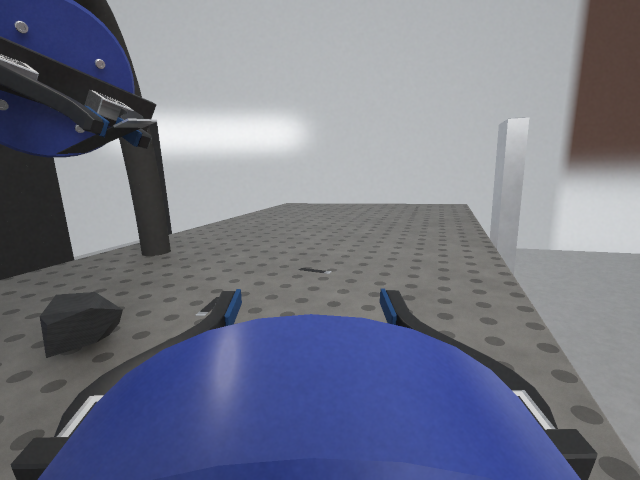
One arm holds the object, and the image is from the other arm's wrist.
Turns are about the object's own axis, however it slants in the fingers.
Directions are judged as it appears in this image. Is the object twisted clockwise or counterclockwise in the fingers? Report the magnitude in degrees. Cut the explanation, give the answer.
Counterclockwise, 19°
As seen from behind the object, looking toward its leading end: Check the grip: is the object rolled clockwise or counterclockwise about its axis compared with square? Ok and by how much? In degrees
Clockwise, 19°
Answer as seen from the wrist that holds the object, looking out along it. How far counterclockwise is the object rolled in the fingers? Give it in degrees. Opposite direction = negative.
-19
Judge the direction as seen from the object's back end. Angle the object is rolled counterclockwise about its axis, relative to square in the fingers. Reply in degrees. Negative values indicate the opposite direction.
-19
